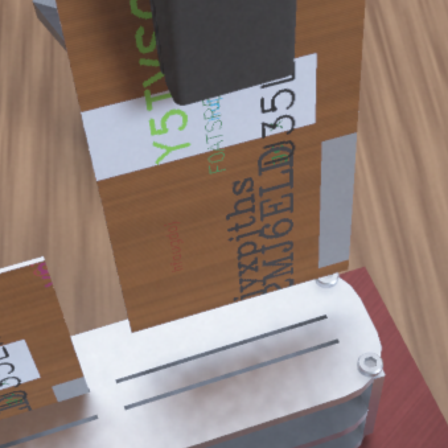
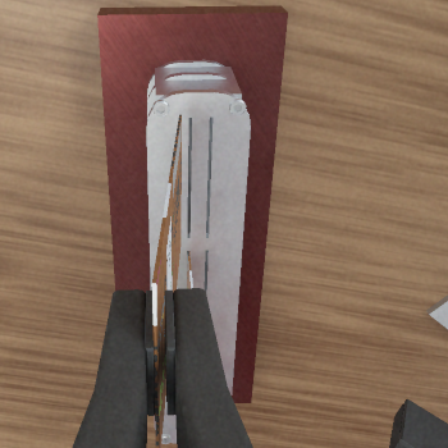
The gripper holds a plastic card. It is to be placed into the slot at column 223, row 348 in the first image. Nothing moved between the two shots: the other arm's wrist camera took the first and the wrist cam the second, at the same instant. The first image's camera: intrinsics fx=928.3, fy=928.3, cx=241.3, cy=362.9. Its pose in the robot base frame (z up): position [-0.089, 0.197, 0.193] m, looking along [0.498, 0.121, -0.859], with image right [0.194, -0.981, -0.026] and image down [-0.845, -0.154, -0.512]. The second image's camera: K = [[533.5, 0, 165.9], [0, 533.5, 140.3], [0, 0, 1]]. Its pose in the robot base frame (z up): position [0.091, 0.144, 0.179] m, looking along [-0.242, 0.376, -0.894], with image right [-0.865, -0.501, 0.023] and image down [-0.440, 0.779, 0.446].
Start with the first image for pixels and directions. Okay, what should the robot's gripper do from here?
Tilt the plastic card's back end 6° towards the camera, pivoting on its tip. Shift the plastic card 5.1 mm left and 5.8 mm towards the camera. Then slide it straight in.
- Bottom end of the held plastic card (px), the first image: (241, 300)
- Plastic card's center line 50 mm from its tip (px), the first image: (229, 130)
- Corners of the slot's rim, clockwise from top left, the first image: (119, 378), (322, 315), (323, 319), (120, 382)
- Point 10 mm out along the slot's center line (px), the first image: (221, 325)
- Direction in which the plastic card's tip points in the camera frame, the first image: [0.05, 0.60, 0.80]
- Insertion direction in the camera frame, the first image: [0.03, 0.51, 0.86]
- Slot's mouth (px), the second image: (189, 181)
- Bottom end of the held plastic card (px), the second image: (180, 182)
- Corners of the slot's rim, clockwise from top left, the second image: (188, 120), (192, 120), (190, 236), (187, 236)
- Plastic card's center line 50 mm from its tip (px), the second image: (169, 273)
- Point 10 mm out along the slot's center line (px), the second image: (191, 195)
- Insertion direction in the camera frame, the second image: [-0.02, -0.45, 0.89]
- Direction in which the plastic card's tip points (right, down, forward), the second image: [0.08, -0.43, 0.90]
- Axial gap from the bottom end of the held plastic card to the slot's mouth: 11.6 mm
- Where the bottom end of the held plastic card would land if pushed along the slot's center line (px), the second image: (178, 167)
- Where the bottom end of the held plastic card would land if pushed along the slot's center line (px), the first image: (242, 327)
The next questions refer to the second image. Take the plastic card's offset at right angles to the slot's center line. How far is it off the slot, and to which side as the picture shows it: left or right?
3.5 mm to the left
